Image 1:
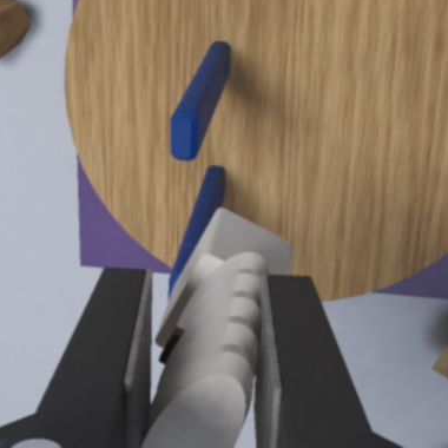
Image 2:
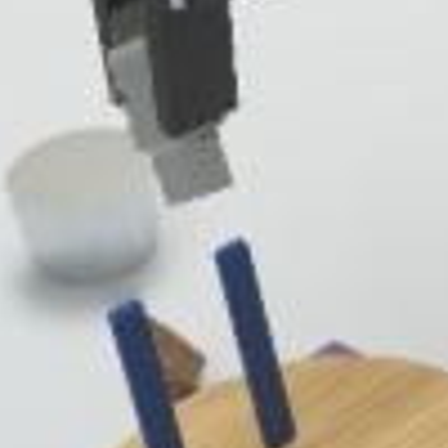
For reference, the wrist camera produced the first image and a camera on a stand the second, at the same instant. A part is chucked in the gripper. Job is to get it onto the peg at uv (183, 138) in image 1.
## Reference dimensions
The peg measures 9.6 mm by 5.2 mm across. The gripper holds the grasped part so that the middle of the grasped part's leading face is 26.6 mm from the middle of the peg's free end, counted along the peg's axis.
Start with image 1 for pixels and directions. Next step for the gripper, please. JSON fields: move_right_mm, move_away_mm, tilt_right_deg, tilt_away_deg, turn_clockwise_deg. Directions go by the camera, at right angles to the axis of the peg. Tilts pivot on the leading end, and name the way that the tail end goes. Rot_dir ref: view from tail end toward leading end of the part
{"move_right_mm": -14.0, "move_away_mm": -7.8, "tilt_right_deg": 1, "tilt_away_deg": -2, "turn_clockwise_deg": -25}
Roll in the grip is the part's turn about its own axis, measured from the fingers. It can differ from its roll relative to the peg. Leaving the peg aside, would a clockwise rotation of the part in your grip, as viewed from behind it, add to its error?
Yes
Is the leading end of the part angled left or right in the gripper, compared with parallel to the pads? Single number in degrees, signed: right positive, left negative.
7
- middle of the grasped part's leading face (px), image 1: (231, 267)
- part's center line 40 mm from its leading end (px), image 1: (187, 445)
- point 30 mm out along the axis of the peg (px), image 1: (153, 202)
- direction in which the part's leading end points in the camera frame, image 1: [0.20, -0.37, 0.91]
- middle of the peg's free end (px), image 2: (229, 244)
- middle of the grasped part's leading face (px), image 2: (197, 186)
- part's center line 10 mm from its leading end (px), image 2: (186, 151)
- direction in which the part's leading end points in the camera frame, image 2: [0.22, 0.88, 0.43]
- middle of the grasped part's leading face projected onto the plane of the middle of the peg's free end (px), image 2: (221, 279)
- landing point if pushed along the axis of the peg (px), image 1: (245, 200)
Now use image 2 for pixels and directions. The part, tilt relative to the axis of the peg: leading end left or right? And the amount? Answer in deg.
right, 2 deg
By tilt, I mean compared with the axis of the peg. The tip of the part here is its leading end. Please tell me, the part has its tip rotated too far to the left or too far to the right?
Too far to the right.
